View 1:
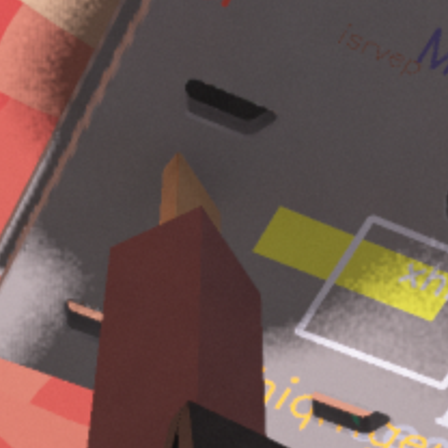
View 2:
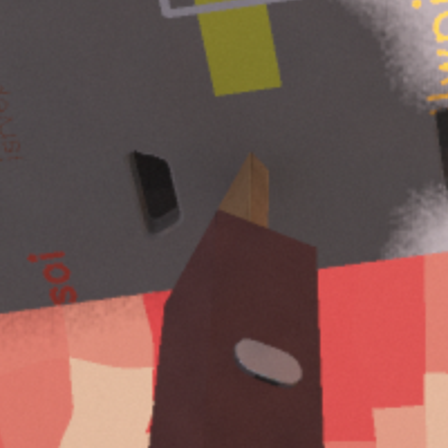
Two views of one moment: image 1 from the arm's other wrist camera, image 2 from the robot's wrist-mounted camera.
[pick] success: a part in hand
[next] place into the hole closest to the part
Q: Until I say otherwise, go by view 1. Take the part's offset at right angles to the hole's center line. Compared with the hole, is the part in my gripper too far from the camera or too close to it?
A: It's too far from the camera.
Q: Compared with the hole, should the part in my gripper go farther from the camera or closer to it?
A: It should go closer to the camera.
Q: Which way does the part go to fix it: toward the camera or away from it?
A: Toward the camera, 10 mm.
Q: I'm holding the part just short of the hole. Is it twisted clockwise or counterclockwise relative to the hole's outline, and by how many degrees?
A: Clockwise, 35 degrees.
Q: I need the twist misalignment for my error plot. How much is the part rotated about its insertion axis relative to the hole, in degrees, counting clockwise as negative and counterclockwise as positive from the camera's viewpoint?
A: -35°
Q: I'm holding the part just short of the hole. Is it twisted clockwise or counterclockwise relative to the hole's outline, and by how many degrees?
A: Clockwise, 35 degrees.
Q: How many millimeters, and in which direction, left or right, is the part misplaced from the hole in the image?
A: 5 mm, left
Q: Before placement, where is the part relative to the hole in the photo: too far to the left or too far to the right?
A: It's too far to the left.
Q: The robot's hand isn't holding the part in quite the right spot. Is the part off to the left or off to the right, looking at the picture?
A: It's off to the left.
